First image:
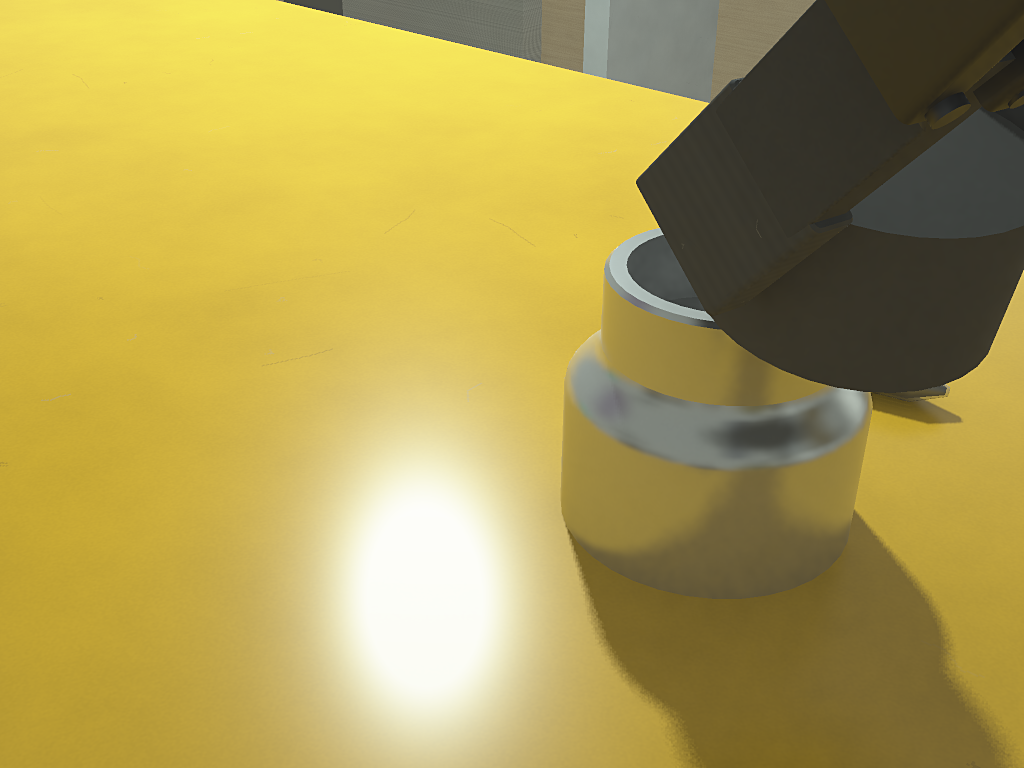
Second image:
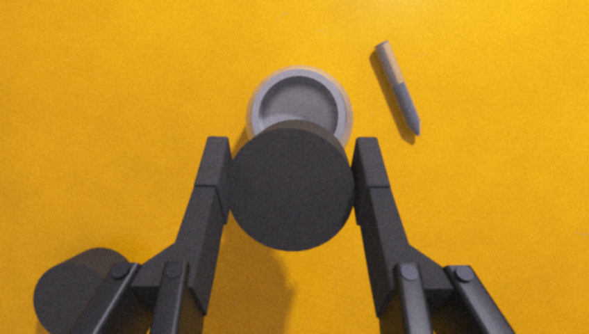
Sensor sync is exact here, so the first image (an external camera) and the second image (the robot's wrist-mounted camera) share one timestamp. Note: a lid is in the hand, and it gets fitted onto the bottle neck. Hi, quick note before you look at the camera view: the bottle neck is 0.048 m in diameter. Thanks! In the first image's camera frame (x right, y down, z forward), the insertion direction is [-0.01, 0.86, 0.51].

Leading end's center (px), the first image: (842, 296)
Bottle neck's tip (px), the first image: (728, 268)
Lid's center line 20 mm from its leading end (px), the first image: (872, 198)
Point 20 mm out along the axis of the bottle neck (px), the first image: (739, 169)
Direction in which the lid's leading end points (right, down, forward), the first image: [-0.06, 0.75, 0.65]
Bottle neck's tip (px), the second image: (298, 116)
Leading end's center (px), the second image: (295, 172)
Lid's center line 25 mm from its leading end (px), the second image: (290, 189)
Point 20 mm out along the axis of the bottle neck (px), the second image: (297, 112)
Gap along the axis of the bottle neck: 5 mm
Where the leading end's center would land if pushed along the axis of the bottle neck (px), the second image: (295, 171)
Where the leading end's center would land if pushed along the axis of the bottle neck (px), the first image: (838, 322)
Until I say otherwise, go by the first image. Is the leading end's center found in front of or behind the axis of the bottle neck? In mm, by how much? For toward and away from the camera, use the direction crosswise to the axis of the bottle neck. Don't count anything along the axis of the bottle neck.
In front, 18 mm
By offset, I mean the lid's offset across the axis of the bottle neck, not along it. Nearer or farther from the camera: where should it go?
farther
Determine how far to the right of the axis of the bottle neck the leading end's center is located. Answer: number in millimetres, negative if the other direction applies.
+21
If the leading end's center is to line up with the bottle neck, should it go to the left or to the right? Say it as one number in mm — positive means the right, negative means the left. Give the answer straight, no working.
-21
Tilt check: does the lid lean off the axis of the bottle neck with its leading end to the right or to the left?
Left
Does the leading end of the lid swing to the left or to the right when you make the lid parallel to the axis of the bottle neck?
Right
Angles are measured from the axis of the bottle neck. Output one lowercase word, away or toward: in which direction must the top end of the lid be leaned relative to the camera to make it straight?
away
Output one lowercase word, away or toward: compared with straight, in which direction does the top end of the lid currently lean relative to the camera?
toward
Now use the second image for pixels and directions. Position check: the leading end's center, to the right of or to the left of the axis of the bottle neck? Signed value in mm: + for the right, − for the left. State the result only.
-1
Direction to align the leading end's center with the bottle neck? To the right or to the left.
Right
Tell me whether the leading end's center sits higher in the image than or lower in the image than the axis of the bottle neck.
Lower
